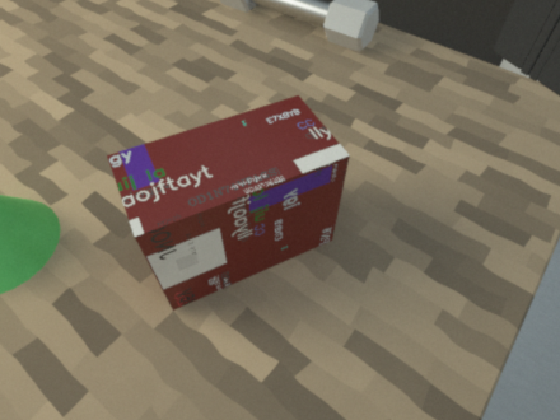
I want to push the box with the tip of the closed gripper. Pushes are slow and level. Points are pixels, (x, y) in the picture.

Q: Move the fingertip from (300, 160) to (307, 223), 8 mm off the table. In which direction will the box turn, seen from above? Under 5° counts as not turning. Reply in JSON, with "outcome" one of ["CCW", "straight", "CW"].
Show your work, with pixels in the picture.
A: In the picture, it goes mostly down.
The center of mass is at (235, 203). Projected to the push's height, it's at (239, 234).
The push's line passes right of the center of mass.
Pushing down, right of the center of mass, turns it clockwise.
Answer: {"outcome": "CW"}
